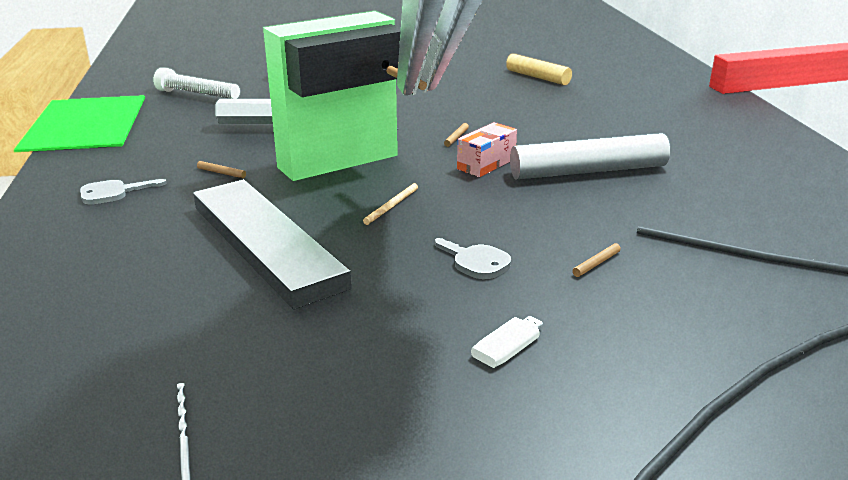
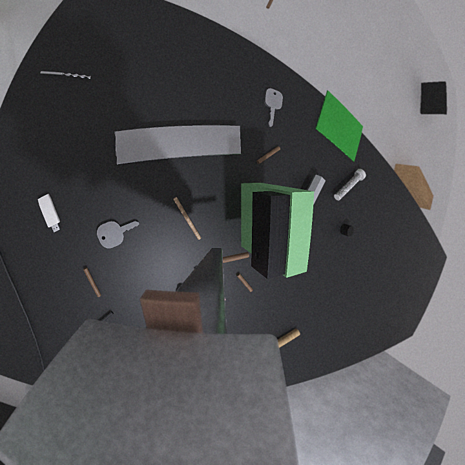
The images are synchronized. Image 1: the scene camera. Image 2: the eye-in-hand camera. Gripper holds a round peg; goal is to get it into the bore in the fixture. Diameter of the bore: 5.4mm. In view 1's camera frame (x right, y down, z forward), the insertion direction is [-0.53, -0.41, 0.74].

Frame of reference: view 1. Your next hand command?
Move the round peg 1.7 mm up in the image and 1.6 mm away from the camera. Then push it straight in.
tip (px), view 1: [390, 70]
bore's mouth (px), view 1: [385, 64]
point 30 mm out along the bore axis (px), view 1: [411, 77]
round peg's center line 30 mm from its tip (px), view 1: [417, 83]
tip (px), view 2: [247, 254]
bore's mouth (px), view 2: [257, 255]
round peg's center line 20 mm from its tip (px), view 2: [227, 259]
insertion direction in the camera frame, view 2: [0.91, -0.13, 0.40]
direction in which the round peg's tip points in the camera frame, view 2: [0.91, -0.15, 0.39]
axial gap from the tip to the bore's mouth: 9.3 mm
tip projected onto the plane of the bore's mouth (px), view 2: [256, 252]
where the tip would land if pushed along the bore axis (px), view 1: [382, 66]
